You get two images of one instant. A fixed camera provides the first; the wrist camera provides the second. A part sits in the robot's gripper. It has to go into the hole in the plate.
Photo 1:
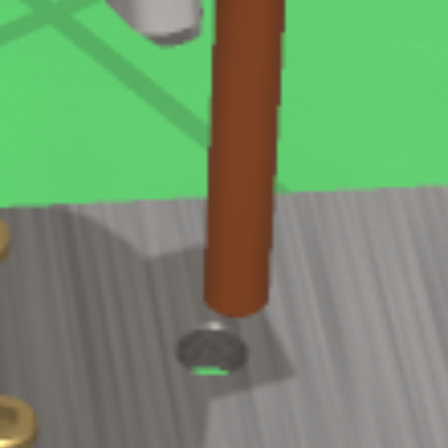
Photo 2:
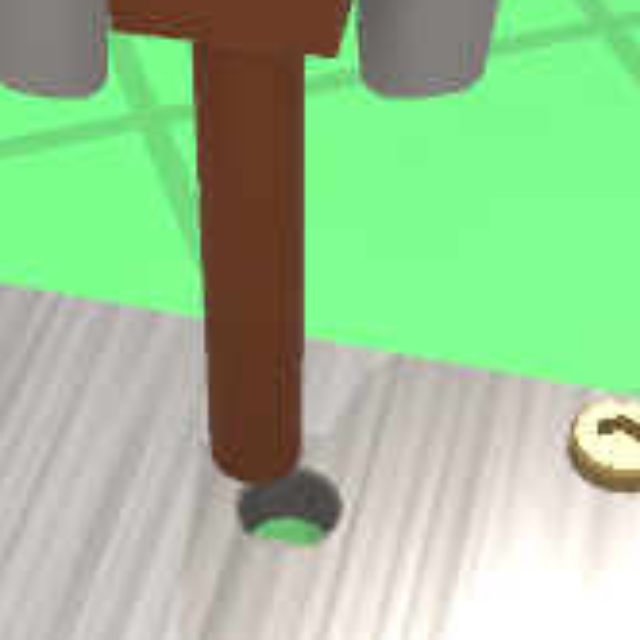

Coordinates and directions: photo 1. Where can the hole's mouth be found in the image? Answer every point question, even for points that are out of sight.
(211, 349)

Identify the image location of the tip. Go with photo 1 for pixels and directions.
(235, 302)

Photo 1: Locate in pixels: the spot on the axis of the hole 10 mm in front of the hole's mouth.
(217, 262)

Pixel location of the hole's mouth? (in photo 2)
(288, 506)

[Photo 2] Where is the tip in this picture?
(256, 454)

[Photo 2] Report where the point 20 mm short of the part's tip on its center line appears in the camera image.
(251, 223)

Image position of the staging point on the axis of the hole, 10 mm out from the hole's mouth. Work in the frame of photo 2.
(287, 397)

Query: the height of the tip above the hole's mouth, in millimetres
4.9

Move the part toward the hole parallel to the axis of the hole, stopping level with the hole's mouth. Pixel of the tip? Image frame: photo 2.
(257, 505)

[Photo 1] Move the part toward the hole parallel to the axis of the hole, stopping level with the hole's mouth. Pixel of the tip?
(232, 344)

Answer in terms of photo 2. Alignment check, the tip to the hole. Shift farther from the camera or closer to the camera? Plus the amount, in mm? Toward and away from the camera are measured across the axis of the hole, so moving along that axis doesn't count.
0.0 mm

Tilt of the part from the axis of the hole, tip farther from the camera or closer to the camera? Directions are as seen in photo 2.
farther

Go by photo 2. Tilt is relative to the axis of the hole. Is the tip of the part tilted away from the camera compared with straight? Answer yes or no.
yes
